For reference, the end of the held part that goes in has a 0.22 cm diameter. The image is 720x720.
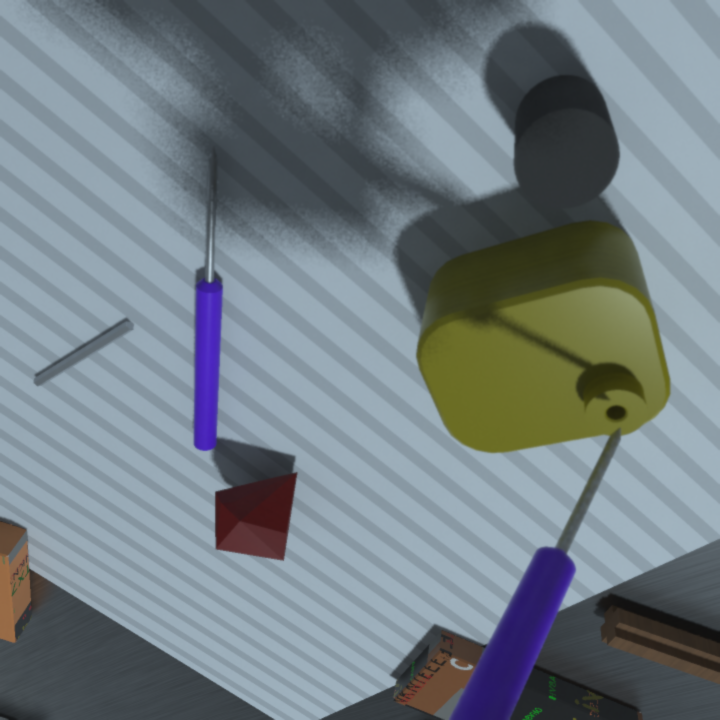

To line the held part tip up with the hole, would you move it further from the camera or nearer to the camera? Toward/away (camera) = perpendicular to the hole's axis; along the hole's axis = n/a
Further
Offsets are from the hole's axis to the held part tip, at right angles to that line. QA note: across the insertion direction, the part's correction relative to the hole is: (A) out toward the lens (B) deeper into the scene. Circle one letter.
B
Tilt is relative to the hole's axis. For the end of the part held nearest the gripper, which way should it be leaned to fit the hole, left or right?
right
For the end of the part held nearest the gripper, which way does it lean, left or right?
left
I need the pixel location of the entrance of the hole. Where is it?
x=616, y=413
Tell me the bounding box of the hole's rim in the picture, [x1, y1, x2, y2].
[606, 406, 626, 421]
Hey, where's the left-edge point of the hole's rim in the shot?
x=606, y=414
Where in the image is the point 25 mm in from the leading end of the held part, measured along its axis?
x=581, y=508
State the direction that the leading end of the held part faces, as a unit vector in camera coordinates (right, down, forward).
[0.53, -0.52, 0.67]
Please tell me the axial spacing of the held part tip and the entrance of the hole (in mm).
6
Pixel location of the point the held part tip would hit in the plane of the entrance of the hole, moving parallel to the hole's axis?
x=616, y=409
